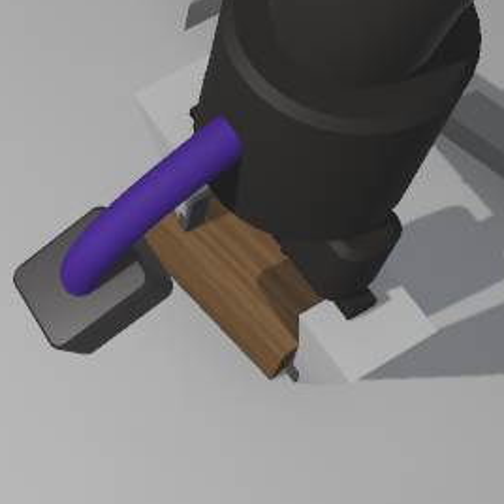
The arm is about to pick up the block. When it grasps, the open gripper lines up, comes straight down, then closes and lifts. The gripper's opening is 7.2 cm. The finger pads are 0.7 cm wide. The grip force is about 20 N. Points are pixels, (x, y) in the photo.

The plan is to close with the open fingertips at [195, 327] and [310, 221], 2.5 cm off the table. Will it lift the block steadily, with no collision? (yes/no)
yes
